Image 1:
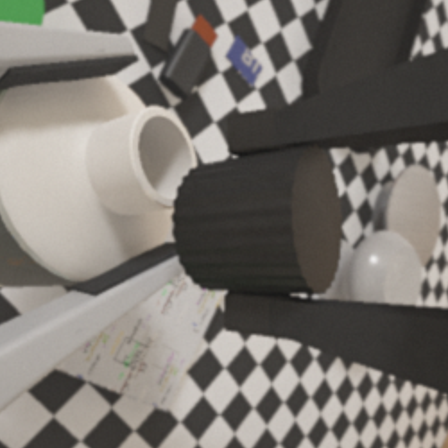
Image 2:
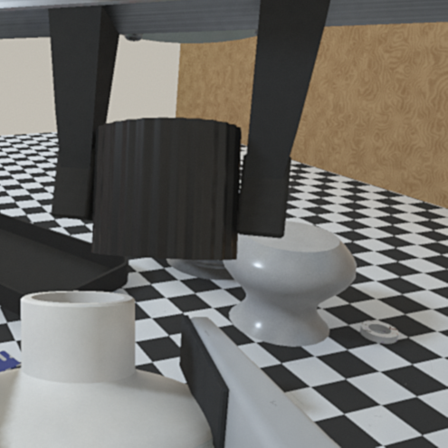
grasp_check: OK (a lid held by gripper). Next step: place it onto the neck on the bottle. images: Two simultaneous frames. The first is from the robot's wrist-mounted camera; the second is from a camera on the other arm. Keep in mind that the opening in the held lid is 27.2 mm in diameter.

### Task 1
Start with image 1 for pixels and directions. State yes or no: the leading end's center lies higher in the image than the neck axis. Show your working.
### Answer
Leading end at (211, 227), neck at (167, 157)
Gap along the axis ≈ 9.8 mm
Pushed straight on, it lands at (181, 231)
Its miss has a component of 74.4 px toward the bottom of the picture
Scale that way ≈ 3.87 px/mm
Offset = 74.4 / 3.87 = 19.2 mm
So: No
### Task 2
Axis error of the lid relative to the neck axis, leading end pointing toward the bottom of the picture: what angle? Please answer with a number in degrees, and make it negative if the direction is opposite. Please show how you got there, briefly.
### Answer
Leading end at (211, 227)
20 mm back along its center line: (285, 222)
If it were straight, that would be at (285, 218)
The difference has a component of 3.8 px toward the bottom of the picture
At about 4.43 px/mm, that's 3.8 / 4.43 = 0.9 mm
Its tail end leans asin(0.9 / 20) = 3° that way, so its leading end points toward the top of the picture
So: -3
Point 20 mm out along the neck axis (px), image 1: (234, 141)
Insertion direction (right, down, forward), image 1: [-0.83, 0.07, 0.56]
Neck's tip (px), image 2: (77, 297)
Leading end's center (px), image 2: (162, 255)
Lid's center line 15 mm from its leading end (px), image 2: (164, 188)
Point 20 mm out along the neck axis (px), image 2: (77, 210)
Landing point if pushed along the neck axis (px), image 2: (162, 298)
